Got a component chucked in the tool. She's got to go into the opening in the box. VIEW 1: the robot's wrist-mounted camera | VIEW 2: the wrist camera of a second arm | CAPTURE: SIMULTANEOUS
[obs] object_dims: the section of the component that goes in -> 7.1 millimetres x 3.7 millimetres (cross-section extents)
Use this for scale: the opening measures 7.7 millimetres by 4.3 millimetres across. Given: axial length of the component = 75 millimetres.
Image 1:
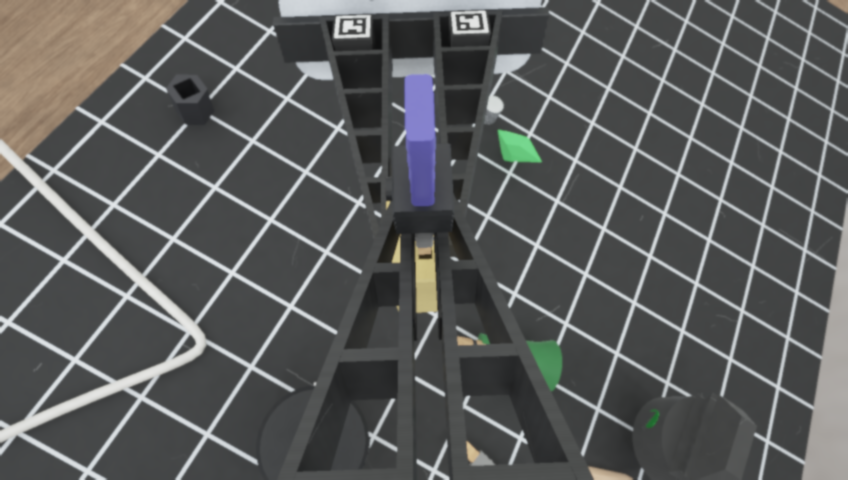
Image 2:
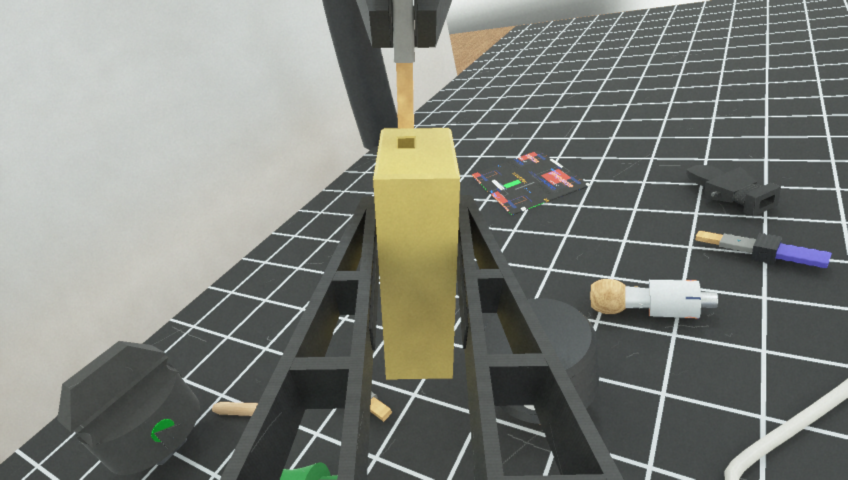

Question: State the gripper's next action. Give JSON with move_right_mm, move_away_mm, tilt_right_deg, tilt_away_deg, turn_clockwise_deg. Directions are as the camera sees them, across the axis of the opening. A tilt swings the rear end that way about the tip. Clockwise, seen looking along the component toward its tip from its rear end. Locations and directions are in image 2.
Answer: {"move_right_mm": -0.1, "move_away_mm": -0.1, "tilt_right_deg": 0, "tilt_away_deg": 0, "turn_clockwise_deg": 0}
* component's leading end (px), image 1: (424, 243)
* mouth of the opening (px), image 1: (425, 247)
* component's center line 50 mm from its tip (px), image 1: (421, 174)
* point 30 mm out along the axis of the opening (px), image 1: (424, 214)
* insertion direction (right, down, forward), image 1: [0.01, 0.29, 0.96]
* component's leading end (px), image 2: (406, 124)
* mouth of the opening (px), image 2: (406, 142)
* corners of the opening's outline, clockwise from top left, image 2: (397, 136), (414, 136), (414, 147), (396, 147)
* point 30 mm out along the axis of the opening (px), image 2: (402, 9)
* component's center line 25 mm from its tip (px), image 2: (403, 11)
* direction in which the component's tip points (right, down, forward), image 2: [0.00, 0.85, 0.53]
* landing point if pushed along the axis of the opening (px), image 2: (406, 142)
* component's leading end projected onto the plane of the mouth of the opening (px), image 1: (424, 247)

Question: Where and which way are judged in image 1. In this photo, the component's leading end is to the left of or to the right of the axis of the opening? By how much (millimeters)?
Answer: 0 mm
